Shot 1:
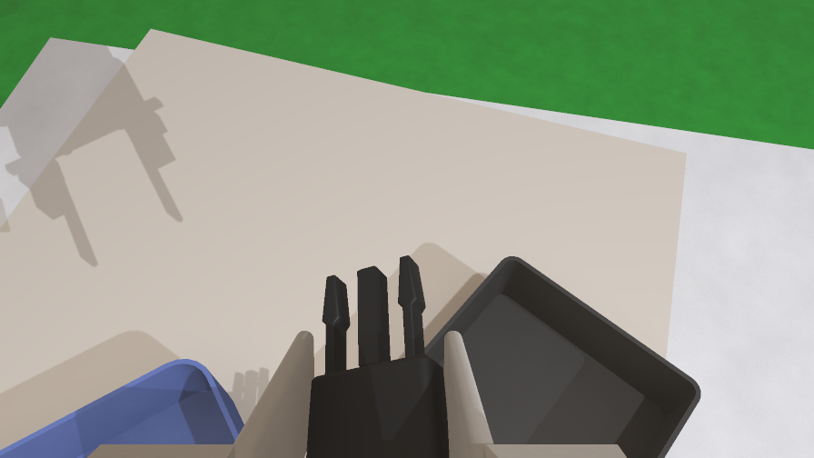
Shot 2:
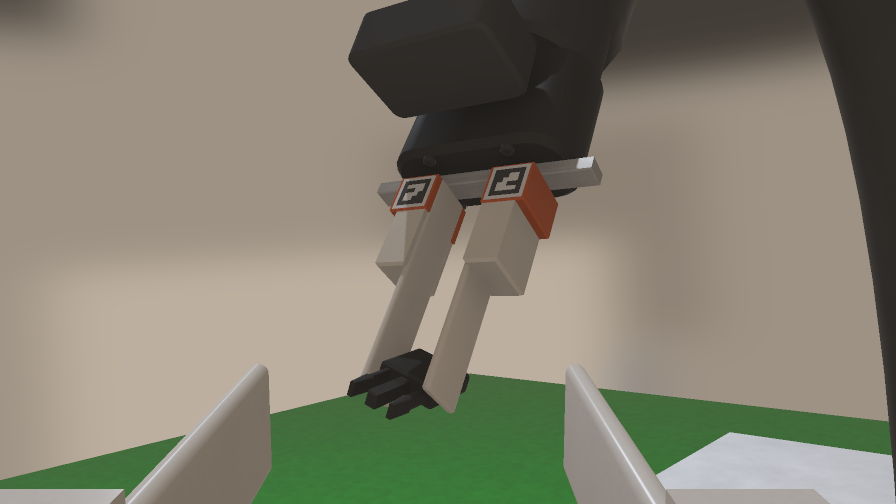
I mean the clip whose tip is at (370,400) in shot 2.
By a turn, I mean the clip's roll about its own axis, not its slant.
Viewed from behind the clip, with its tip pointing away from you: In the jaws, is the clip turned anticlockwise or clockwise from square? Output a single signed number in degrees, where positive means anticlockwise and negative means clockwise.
24
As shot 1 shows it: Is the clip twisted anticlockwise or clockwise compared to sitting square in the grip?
Anticlockwise
